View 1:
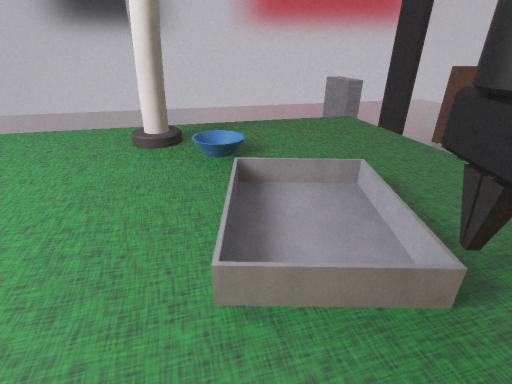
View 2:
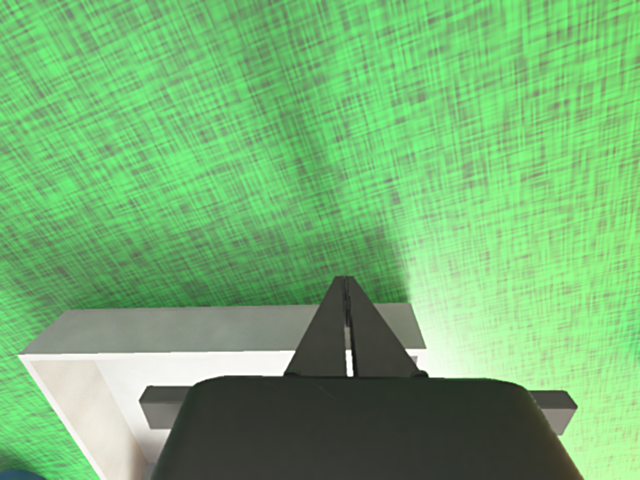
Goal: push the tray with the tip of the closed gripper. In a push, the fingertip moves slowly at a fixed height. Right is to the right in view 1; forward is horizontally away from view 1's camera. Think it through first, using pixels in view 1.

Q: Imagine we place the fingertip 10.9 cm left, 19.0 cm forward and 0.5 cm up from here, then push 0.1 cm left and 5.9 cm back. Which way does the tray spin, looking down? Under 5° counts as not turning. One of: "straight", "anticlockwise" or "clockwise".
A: Center of mass: [310, 217]
Path: [296, 157] to [302, 174]
The line of the push goes through the center of mass.
That leaves almost no lever to turn it.
Answer: straight
